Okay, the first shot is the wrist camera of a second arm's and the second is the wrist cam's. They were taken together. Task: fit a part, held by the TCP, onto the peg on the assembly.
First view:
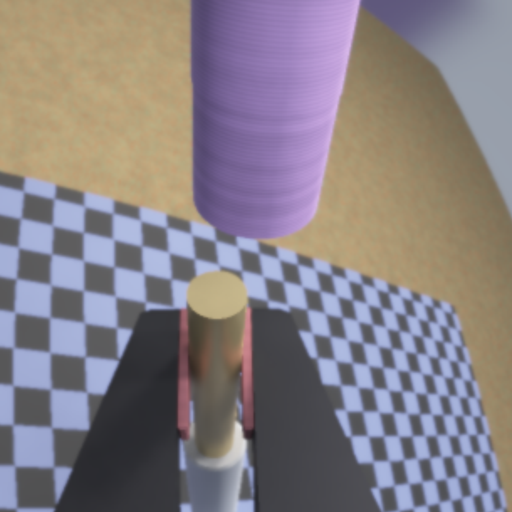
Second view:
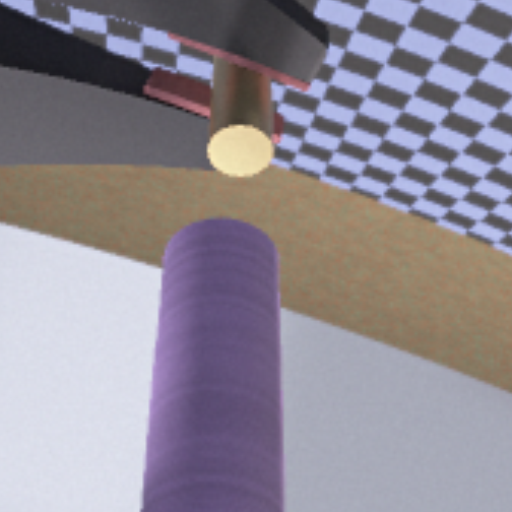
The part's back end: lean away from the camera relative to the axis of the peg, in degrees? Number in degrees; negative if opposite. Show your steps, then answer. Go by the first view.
If it were straight, the part would be seen about 49° from end-on
It's seen about 49° from end-on
Its back end leans 49 - 49 = 0°
So: 0
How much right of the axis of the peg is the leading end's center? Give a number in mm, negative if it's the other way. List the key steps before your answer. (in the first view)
Leading end at (255, 197), peg at (217, 293)
Gap along the axis ≈ 17.8 mm
Pushed straight on, it lands at (245, 298)
Its miss has a component of 28.8 px right
Scale that way ≈ 7.44 px/mm
Offset = 28.8 / 7.44 = 3.9 mm
So: 3.9
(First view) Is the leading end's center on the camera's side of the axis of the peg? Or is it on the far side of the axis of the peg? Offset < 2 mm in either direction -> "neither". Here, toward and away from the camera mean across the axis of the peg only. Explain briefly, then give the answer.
The first view: leading end at (255, 197), peg at (217, 293)
The second view: leading end at (221, 259), peg at (240, 151)
Let g be the gap along the axis, d the offset away from the first view's camera, and s the offset to the right in the first view
s ≈ 3.9 mm
In the first view it looks 10.7 mm out along the axis: 0.63 g + 0.78 d - 0.03 s = 10.7
In the second view it looks -2.0 mm across the axis (right is positive): 0.91 d - 0.41 s = -2.0
Solving: g = 17.7 mm, d = -0.4 mm
So: neither
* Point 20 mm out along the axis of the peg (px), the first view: (220, 177)
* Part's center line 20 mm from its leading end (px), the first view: (271, 28)
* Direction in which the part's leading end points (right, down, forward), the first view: [-0.07, 0.55, 0.83]
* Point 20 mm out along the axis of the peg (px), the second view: (238, 250)
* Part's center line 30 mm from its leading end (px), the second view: (214, 460)
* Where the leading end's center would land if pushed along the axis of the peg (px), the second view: (224, 171)
